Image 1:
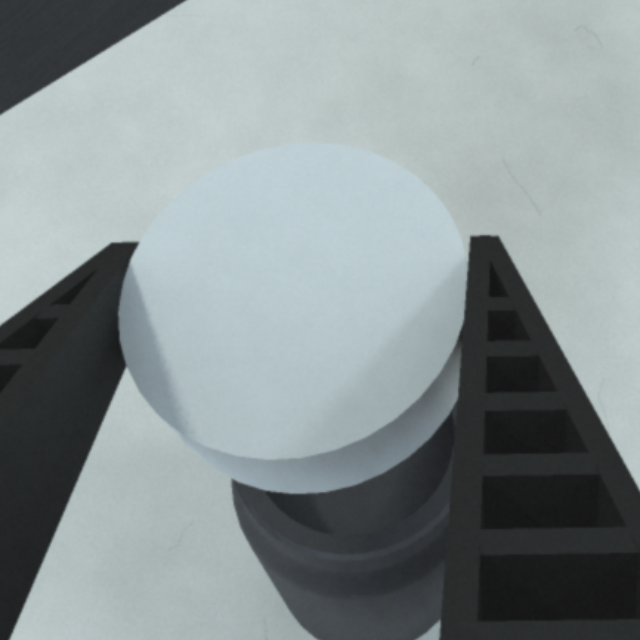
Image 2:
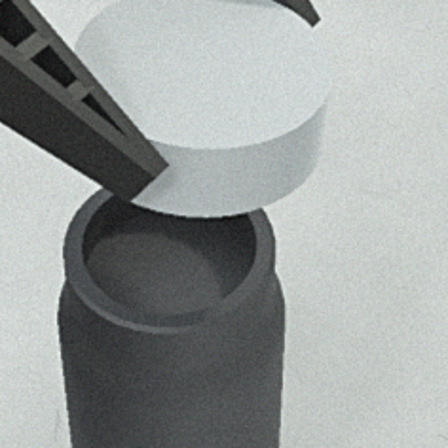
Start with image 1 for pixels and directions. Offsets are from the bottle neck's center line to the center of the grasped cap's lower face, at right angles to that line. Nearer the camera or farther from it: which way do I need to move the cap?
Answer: Nearer the camera.

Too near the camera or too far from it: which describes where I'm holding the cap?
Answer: Too far from it.

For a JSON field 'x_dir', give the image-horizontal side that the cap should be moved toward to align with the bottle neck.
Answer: right

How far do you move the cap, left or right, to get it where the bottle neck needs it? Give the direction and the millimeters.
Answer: 3.6 mm right

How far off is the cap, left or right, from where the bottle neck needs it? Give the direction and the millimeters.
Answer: 3.6 mm left

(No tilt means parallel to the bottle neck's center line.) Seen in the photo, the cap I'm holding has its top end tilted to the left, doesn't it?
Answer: Yes

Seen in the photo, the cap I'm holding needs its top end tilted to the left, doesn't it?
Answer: No

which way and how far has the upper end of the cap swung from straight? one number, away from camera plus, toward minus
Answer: +2°
